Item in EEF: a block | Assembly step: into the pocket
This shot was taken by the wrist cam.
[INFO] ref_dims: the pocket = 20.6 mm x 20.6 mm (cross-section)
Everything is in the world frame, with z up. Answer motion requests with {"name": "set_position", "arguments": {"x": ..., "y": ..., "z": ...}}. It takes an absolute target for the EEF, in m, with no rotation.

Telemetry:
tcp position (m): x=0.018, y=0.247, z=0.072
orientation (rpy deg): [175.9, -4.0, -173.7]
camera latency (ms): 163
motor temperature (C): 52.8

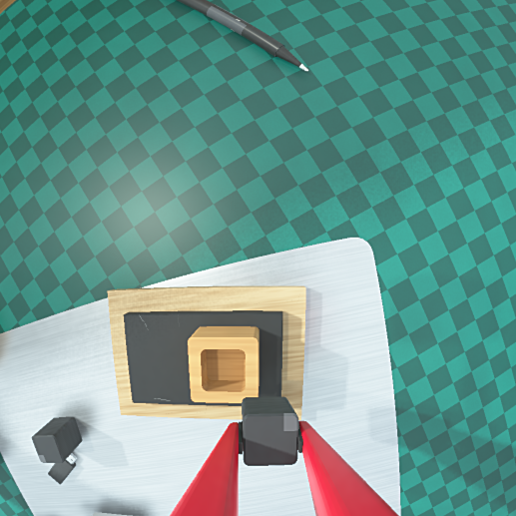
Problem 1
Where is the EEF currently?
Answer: x=0.018, y=0.247, z=0.072
